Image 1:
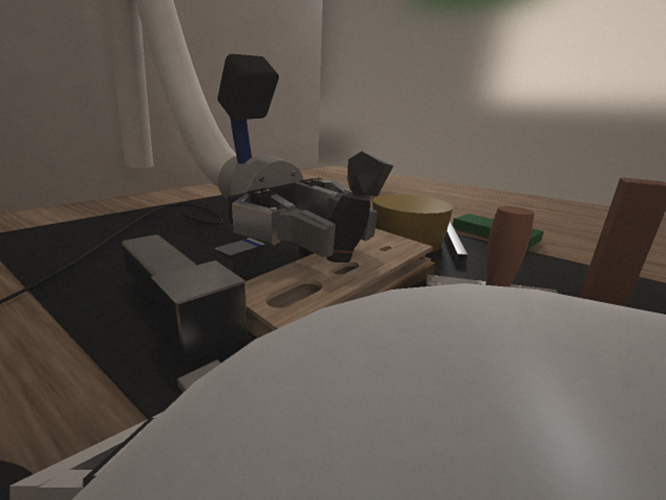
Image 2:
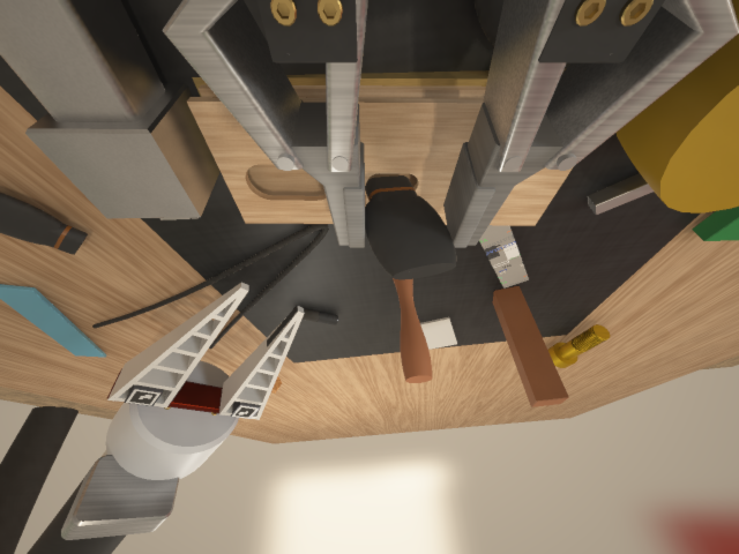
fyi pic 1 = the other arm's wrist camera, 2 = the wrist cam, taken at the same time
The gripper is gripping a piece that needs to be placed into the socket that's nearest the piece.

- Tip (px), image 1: [338, 260]
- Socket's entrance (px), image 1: [345, 267]
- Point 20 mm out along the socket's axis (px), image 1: [345, 243]
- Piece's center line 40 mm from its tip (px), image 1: [353, 209]
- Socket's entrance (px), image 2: [392, 184]
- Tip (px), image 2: [386, 183]
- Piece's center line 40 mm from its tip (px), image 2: [417, 253]
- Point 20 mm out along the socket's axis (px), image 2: [394, 212]
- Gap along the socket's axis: 6 mm
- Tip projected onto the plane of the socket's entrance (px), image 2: [386, 175]
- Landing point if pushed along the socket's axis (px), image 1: [338, 267]

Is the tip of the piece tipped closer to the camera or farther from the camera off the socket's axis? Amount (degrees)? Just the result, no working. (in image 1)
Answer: Closer, 7.9 degrees

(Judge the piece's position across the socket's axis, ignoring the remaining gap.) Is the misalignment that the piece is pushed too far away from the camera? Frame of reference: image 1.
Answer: Yes

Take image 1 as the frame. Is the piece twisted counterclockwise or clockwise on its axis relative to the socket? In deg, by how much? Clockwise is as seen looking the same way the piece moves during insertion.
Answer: Clockwise, 7.9 degrees

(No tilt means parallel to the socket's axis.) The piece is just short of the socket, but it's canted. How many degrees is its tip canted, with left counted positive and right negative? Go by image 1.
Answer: +15.5°

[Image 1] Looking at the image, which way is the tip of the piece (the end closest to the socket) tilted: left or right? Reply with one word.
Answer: left

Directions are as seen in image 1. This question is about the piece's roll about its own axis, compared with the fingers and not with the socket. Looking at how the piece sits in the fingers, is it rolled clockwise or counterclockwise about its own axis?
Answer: Clockwise
